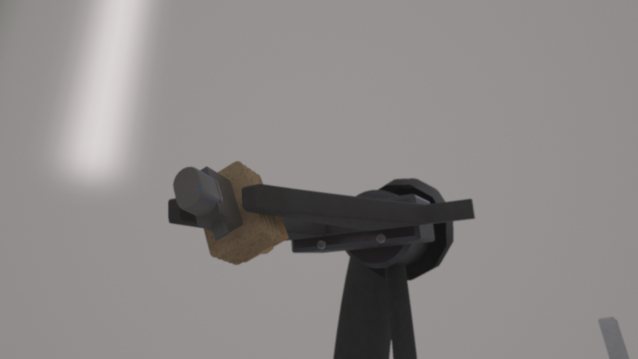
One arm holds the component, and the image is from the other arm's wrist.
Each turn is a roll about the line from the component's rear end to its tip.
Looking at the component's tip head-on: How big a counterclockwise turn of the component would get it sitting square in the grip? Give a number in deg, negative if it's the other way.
-22
